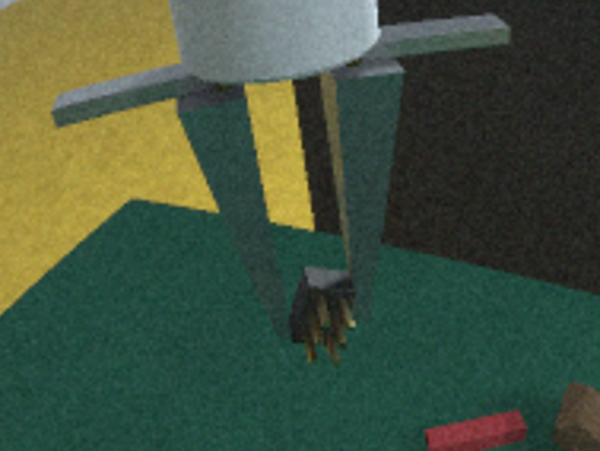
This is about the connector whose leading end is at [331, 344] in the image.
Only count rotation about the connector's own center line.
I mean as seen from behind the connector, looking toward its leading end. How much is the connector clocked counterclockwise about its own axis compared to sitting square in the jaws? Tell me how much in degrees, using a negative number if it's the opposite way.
+23
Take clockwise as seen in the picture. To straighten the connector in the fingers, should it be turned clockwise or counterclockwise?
counterclockwise
